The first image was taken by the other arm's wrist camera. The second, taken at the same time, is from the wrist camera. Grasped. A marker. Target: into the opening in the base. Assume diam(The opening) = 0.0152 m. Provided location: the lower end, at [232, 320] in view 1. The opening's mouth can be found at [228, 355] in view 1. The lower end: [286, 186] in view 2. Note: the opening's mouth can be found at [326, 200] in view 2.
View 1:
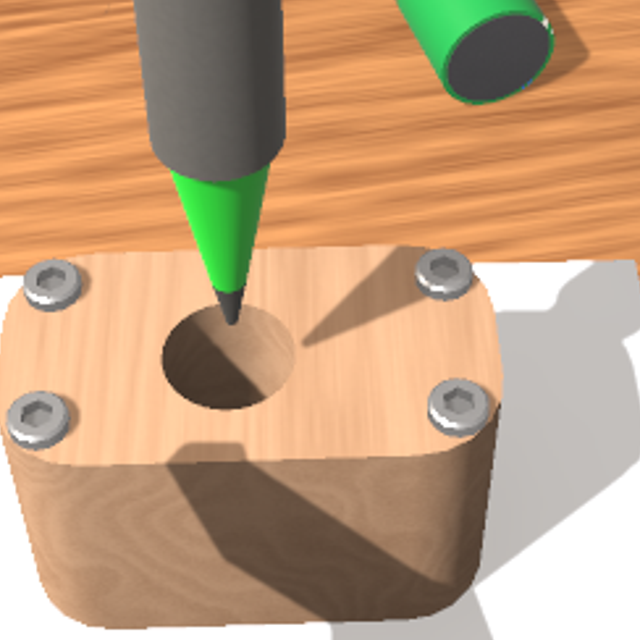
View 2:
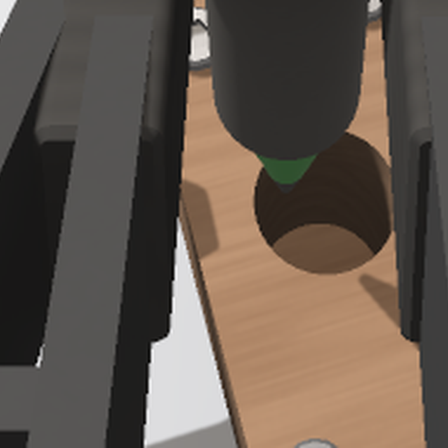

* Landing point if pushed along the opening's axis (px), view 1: [237, 388]
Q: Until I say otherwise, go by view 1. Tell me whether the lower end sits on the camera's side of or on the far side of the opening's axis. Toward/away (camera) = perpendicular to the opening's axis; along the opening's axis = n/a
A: Camera's side
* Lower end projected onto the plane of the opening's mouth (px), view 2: [286, 221]
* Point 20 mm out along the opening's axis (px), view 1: [219, 237]
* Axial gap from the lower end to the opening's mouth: 0.012 m
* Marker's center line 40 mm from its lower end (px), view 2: [287, 34]
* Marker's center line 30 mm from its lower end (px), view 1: [216, 116]
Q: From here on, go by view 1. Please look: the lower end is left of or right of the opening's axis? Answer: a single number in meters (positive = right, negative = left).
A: 0.001
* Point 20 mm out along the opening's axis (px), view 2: [330, 137]
